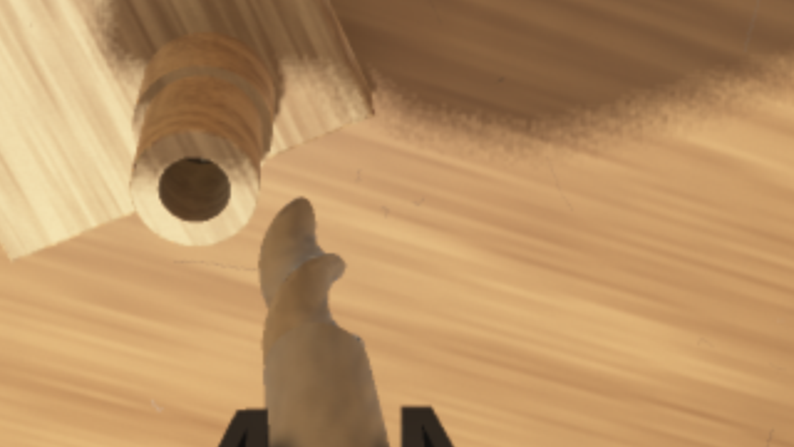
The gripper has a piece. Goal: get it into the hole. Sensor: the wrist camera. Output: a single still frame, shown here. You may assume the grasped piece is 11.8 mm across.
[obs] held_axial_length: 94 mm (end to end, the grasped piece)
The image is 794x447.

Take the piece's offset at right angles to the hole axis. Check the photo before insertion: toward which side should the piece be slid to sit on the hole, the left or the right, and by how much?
The left, 16.6 mm
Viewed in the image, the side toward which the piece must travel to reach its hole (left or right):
Left
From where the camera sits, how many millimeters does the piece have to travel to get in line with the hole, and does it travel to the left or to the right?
16.6 mm, to the left
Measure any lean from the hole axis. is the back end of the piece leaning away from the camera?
no
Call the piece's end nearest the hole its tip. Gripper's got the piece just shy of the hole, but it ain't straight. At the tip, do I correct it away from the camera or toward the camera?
Toward
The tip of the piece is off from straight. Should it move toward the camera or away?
toward
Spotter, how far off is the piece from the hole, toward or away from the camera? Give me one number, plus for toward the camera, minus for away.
+12.0 mm
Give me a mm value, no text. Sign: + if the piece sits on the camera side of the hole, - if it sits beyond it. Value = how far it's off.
12.0
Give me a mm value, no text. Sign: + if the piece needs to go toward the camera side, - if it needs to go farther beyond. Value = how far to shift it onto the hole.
-12.0
